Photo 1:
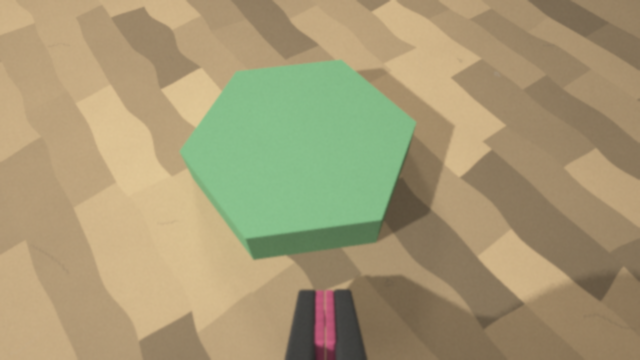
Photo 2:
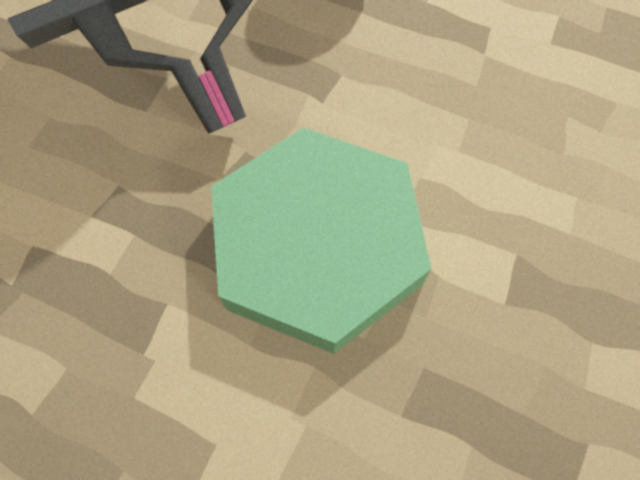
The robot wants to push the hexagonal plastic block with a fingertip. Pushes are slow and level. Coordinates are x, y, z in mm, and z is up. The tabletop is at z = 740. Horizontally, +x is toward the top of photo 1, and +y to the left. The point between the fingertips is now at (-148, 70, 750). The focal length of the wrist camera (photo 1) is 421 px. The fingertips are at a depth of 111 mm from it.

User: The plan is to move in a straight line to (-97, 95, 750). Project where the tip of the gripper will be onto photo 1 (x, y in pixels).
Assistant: (248, 154)

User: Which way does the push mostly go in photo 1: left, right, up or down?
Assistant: up

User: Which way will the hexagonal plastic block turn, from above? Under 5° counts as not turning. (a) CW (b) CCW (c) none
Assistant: a
